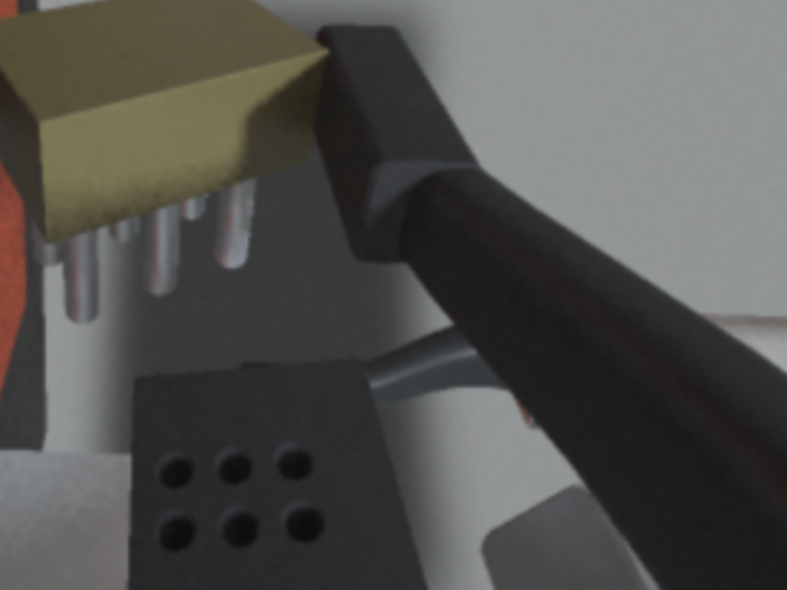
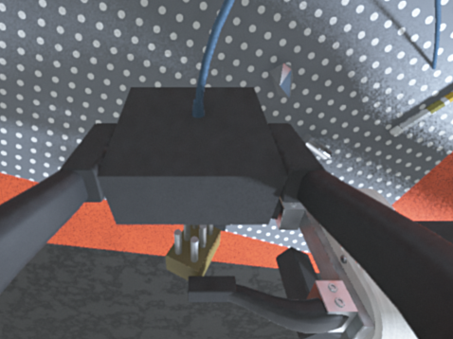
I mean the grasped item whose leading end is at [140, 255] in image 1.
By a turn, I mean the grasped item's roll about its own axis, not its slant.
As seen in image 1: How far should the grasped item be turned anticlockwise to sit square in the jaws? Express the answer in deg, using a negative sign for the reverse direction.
-28.0
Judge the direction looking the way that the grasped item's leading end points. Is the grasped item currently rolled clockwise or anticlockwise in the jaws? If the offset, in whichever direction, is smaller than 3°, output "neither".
anticlockwise
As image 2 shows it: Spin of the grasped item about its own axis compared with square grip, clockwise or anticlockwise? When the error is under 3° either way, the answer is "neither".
clockwise
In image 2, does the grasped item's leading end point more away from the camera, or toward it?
toward
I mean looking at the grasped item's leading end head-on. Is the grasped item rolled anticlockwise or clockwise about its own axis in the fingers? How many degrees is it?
clockwise, 28.0°
